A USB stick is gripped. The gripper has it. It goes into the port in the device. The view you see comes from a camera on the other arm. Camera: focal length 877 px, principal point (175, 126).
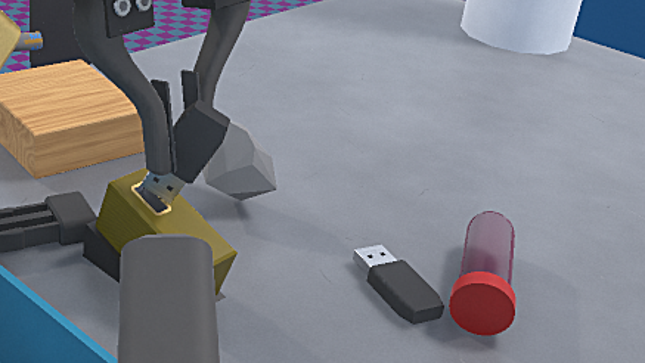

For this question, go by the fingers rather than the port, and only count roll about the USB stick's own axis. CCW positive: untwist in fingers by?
-30.7°
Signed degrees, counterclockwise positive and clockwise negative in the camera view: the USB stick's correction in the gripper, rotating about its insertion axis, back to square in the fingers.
-30.7°
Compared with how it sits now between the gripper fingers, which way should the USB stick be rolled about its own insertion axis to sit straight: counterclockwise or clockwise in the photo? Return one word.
clockwise
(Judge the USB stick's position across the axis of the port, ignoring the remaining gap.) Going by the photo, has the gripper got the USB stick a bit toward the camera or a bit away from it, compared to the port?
A bit away from the camera, 2 mm.
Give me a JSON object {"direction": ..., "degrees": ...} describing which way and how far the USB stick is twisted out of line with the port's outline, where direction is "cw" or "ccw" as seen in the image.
{"direction": "ccw", "degrees": 31.3}
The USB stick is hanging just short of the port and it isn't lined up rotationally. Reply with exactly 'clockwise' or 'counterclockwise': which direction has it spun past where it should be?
counterclockwise
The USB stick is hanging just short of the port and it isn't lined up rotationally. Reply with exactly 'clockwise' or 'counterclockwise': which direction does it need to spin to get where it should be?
clockwise
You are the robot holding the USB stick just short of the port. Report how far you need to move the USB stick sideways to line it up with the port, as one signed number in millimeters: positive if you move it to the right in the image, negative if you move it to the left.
-1 mm
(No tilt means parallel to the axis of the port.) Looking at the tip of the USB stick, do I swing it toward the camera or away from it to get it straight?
Away
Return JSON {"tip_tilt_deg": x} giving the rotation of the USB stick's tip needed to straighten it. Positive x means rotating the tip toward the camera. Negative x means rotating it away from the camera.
{"tip_tilt_deg": -3.7}
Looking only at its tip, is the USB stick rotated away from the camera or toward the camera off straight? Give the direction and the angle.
Toward the camera, 3.7°
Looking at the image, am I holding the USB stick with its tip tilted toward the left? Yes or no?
Yes
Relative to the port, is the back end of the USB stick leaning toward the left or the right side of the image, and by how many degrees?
Toward the right side, 12.0 degrees
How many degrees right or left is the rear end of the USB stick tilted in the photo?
12.0° right.
